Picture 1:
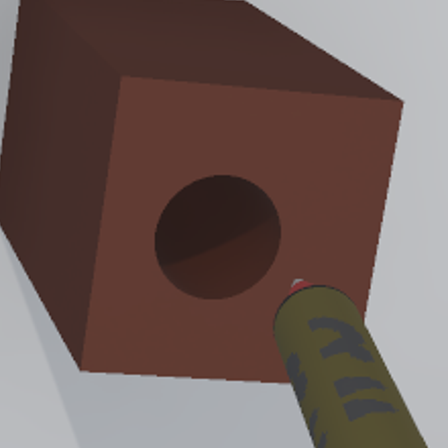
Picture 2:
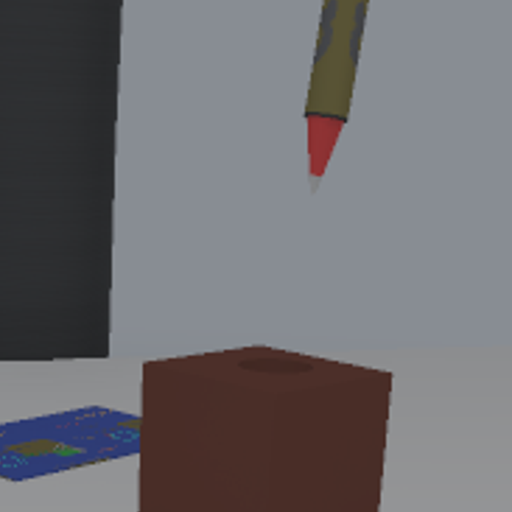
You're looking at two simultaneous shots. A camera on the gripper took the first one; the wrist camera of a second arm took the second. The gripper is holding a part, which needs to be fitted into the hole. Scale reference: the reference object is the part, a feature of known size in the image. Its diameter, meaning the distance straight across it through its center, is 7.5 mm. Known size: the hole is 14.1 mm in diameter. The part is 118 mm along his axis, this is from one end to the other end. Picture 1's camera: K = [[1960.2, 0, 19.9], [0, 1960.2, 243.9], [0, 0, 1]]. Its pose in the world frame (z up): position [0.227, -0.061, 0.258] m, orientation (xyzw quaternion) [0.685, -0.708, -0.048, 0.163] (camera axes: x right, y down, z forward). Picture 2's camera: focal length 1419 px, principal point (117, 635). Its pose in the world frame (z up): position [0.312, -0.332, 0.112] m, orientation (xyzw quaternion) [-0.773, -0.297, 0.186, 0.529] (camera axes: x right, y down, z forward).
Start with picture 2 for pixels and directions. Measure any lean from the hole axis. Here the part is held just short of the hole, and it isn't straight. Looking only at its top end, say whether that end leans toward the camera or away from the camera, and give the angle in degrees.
Away from the camera, 8°
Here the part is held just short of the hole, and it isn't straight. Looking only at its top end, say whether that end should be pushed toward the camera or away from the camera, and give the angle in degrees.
Toward the camera, 8°
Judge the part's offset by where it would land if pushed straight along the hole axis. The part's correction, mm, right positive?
-4.5 mm
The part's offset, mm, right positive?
4.5 mm
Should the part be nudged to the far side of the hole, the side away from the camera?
Yes
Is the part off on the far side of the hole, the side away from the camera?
No
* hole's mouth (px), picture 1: (218, 237)
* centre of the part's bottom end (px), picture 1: (297, 282)
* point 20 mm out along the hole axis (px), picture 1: (271, 296)
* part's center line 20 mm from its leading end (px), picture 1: (329, 356)
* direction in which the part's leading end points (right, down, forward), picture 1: [0.00, -0.29, 0.96]
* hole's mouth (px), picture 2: (275, 365)
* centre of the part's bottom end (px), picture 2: (312, 194)
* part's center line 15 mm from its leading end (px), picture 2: (328, 104)
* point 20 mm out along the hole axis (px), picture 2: (282, 253)
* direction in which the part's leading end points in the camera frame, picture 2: [-0.14, 0.96, 0.25]
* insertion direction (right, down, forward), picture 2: [-0.03, 0.93, 0.37]
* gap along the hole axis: 30.4 mm
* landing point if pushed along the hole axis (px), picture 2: (299, 369)
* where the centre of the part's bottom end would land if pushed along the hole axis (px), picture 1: (212, 194)
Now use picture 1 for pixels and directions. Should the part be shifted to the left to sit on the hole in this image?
No
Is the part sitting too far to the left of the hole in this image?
Yes
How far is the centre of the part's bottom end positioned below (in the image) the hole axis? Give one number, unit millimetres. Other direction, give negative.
-4.9
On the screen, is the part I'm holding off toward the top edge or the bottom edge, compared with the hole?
top
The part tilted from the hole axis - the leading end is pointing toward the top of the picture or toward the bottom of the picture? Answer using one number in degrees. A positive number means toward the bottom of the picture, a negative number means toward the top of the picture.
1
